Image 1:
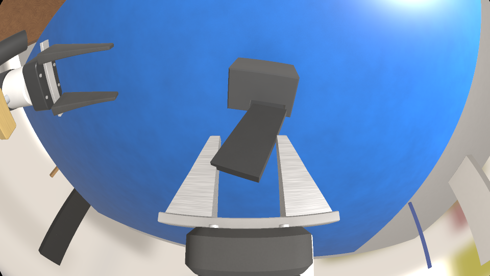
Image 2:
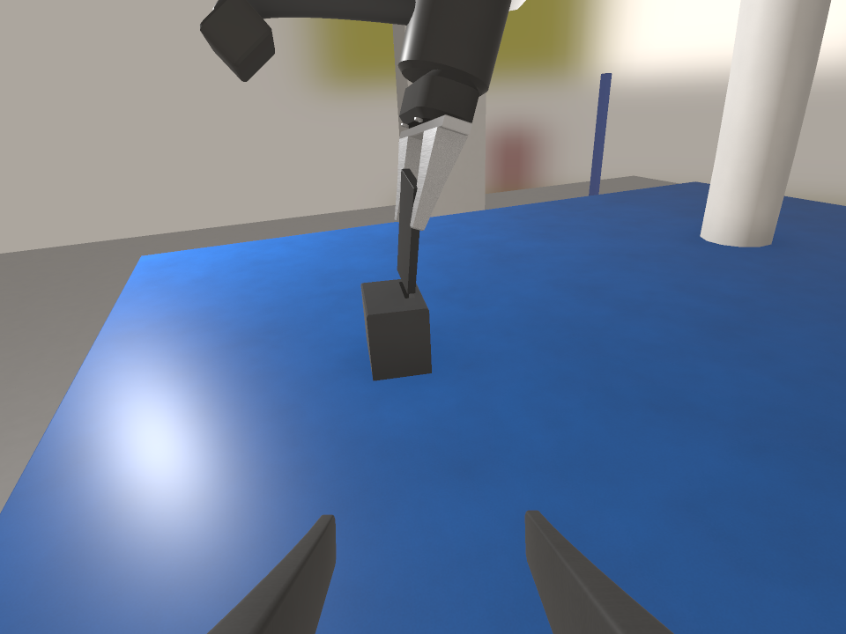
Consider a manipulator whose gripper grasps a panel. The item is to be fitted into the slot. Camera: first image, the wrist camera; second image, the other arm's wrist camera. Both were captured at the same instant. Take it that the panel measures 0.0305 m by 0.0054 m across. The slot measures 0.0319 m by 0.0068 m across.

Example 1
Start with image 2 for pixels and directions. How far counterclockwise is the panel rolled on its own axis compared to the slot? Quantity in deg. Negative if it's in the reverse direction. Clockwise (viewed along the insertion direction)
6
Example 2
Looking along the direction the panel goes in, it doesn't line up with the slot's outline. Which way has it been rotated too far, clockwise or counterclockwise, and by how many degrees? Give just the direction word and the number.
counterclockwise 6
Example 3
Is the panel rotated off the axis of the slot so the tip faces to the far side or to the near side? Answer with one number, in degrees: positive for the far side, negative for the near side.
13
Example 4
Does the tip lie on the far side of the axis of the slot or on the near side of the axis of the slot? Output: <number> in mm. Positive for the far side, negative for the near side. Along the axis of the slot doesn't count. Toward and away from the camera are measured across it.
2.0
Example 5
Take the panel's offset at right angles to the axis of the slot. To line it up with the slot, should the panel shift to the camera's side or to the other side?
the camera's side
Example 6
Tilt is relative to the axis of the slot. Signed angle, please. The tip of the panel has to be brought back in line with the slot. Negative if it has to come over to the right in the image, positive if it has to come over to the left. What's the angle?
-6°
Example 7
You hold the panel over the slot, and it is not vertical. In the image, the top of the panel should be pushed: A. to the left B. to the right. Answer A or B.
A
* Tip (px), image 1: [269, 108]
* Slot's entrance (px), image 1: [267, 105]
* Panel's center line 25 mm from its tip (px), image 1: [260, 124]
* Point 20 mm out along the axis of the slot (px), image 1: [266, 116]
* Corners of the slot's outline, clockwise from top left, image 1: [250, 99], [285, 105], [284, 111], [249, 106]
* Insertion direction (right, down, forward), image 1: [0.13, -0.61, 0.78]
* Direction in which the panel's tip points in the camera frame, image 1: [0.37, -0.61, 0.70]
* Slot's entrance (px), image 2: [406, 289]
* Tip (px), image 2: [405, 281]
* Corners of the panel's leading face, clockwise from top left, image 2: [397, 270], [404, 269], [415, 293], [407, 294]
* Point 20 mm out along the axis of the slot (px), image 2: [404, 262]
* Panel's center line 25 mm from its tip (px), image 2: [407, 249]
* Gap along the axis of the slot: 5.2 mm
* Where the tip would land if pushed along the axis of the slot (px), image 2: [406, 288]
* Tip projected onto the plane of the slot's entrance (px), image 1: [269, 106]
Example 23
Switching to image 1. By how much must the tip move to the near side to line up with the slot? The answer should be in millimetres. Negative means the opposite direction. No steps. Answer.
0.3
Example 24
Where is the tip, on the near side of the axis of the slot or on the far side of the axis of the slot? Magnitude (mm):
Far side, 0.3 mm
